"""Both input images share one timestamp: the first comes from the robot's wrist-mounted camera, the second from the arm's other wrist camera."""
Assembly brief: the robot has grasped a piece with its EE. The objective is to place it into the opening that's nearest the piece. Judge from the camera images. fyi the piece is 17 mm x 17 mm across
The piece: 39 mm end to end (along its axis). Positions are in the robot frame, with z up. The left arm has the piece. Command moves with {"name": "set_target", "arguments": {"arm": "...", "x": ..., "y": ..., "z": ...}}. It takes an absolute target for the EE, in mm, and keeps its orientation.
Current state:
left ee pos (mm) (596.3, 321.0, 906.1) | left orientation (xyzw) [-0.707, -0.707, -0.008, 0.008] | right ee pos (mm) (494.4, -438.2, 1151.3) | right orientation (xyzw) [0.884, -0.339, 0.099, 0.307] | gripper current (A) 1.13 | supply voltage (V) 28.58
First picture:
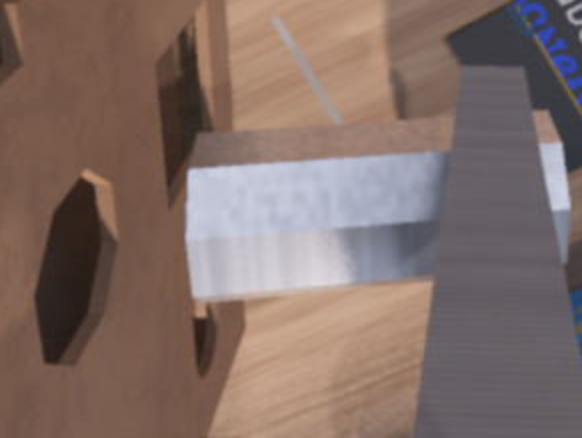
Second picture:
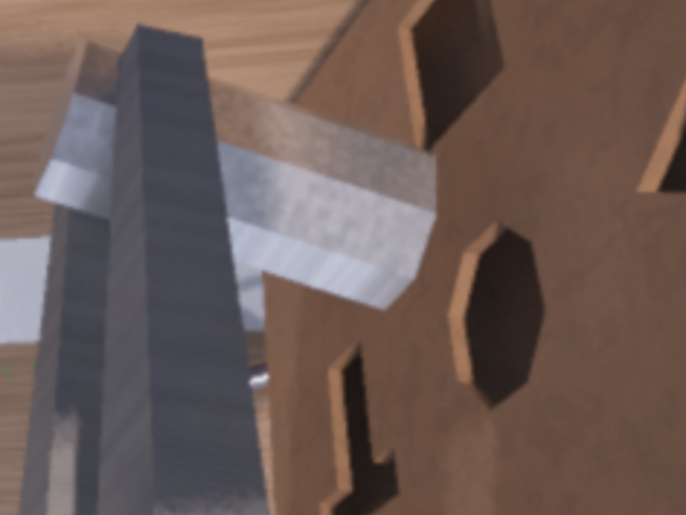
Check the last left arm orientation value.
[-0.707, -0.707, -0.008, 0.008]
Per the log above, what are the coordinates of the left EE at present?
(596.3, 321.0, 906.1)
